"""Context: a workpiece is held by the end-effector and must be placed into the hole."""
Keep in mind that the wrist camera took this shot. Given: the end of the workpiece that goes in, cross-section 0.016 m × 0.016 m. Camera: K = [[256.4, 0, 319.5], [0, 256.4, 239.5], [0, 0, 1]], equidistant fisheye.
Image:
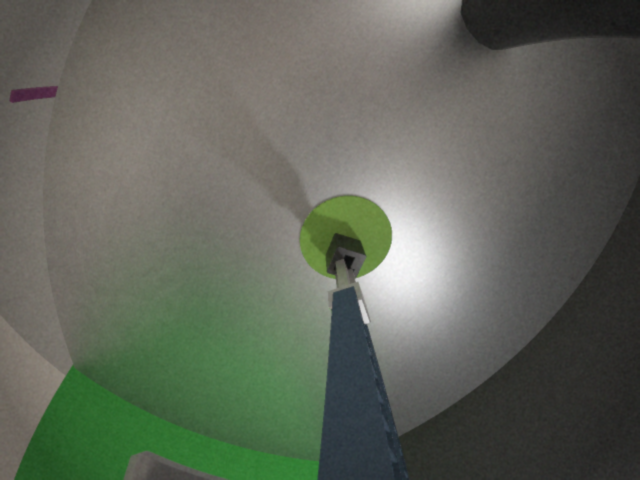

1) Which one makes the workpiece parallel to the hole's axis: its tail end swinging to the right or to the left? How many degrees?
0.1° right

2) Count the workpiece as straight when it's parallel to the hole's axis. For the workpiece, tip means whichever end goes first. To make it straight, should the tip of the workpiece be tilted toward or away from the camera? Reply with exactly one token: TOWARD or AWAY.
TOWARD

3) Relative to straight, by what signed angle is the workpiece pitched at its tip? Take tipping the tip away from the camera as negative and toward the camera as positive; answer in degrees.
-5.3°

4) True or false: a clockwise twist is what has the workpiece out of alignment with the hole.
False

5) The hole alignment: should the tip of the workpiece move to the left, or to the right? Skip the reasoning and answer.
right

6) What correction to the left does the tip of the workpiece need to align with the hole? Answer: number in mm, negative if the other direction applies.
-4.2

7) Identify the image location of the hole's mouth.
(346, 264)

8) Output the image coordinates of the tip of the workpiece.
(342, 267)

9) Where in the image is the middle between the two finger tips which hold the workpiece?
(349, 304)

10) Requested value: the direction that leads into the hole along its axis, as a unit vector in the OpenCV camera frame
[-0.03, -0.45, 0.89]

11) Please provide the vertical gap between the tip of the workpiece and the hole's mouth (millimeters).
0.9

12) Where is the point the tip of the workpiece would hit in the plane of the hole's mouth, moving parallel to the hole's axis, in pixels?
(342, 267)

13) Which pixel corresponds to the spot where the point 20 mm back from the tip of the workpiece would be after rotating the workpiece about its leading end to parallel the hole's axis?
(344, 280)
